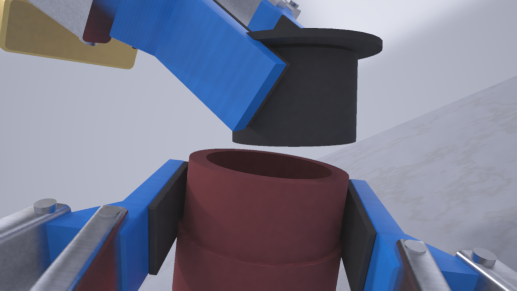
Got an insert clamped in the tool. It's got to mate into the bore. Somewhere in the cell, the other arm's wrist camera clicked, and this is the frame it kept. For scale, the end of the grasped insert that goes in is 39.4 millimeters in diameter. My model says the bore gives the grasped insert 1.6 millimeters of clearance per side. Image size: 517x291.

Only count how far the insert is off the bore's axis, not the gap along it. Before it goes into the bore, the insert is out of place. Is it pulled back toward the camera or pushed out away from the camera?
Pulled back
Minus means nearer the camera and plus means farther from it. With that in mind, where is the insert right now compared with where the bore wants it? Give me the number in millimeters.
-3 mm
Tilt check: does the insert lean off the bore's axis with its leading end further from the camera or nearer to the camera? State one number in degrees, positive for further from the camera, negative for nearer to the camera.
-0.8
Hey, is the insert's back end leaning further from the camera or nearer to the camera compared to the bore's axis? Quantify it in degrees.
Further, 0.8°
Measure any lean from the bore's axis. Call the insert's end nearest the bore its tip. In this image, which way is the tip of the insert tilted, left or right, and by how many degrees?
Right, 7.6 degrees
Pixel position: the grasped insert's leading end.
(293, 140)
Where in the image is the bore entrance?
(268, 162)
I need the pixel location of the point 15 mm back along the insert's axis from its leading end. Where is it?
(293, 93)
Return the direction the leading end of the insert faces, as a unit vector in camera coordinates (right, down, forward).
[0.01, 0.99, 0.11]
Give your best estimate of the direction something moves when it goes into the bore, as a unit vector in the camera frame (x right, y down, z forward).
[-0.12, 0.98, 0.13]
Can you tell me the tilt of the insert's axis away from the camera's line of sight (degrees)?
84.8°
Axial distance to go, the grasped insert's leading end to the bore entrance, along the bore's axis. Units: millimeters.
9 mm
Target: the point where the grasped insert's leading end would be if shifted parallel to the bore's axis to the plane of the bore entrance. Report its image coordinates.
(289, 167)
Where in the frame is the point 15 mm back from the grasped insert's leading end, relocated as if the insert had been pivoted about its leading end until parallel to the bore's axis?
(299, 93)
